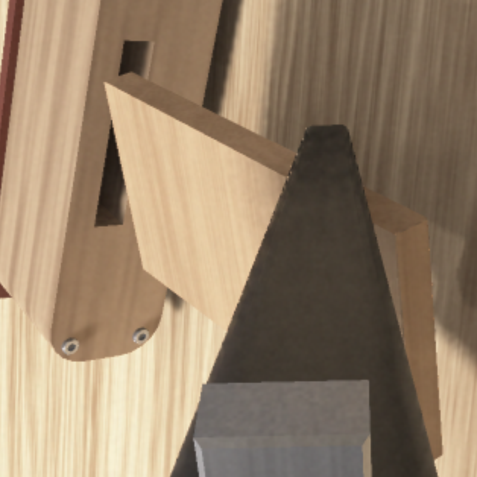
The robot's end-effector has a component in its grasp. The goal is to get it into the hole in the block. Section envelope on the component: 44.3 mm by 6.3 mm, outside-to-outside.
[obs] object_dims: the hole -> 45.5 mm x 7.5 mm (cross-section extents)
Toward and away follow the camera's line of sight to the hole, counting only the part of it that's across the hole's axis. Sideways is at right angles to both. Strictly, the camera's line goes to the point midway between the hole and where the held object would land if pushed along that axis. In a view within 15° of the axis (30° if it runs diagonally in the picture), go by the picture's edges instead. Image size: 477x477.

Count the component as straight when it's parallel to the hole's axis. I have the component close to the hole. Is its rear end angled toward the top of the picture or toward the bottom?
Top
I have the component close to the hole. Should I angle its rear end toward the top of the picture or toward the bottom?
Bottom
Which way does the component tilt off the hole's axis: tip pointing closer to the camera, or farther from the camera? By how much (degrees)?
farther, 3.6°
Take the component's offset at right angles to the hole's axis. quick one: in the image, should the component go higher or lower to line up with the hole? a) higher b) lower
a
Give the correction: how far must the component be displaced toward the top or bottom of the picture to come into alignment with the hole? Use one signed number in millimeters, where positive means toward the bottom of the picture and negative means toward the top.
-4 mm
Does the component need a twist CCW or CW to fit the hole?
It needs an 18.6° twist CW.
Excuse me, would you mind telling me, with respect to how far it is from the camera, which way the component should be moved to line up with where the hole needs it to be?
Farther from the camera
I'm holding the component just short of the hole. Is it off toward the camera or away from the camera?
It's off toward the camera.
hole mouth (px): [123, 136]
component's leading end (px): [137, 173]
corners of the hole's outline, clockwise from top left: [124, 40], [154, 41], [123, 224], [94, 227]
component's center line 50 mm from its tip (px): [271, 258]
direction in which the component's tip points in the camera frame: [-0.60, -0.32, 0.73]
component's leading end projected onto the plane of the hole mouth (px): [95, 137]
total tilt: 6.2°
